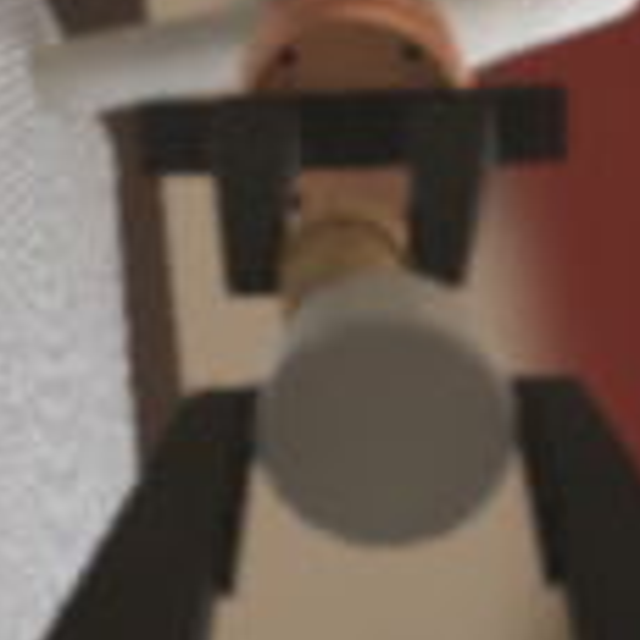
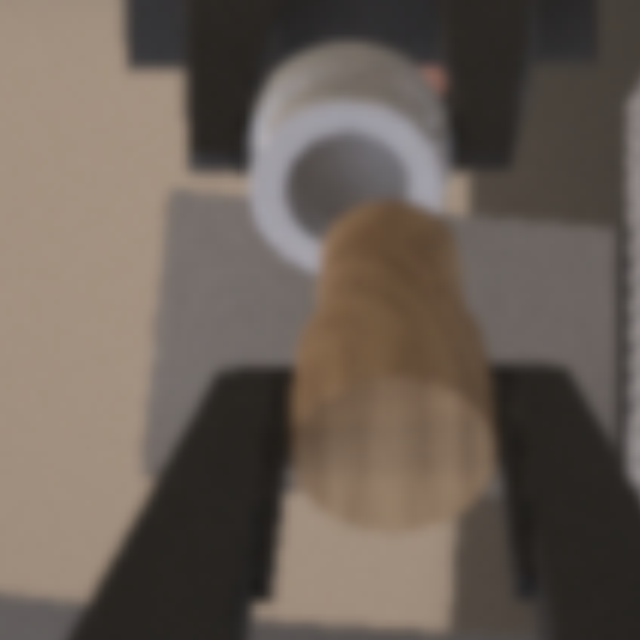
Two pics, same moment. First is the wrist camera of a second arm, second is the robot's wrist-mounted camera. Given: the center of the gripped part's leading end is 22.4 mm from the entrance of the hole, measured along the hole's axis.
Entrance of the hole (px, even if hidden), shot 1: (383, 370)
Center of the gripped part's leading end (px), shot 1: (341, 316)
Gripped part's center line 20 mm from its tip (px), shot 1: (343, 286)
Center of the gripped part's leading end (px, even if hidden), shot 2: (389, 253)
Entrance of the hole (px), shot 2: (347, 191)
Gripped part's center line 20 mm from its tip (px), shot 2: (391, 335)
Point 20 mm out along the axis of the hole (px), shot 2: (344, 249)
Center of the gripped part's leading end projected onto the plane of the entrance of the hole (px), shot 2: (388, 187)
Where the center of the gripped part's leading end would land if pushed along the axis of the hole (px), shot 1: (338, 368)
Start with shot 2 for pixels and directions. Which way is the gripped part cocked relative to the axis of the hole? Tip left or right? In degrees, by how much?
0°
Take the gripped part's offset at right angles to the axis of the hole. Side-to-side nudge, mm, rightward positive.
-6 mm
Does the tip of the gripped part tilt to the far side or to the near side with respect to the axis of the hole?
Near side
